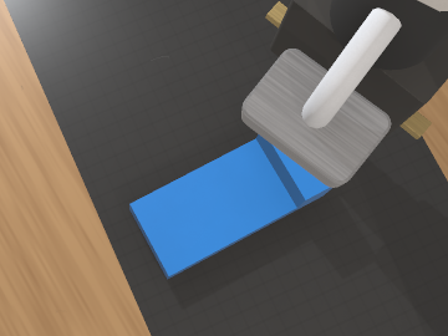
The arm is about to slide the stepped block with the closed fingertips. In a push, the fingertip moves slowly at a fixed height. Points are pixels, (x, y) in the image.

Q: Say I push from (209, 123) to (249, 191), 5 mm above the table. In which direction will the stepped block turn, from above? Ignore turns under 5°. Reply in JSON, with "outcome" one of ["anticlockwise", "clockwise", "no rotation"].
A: {"outcome": "clockwise"}
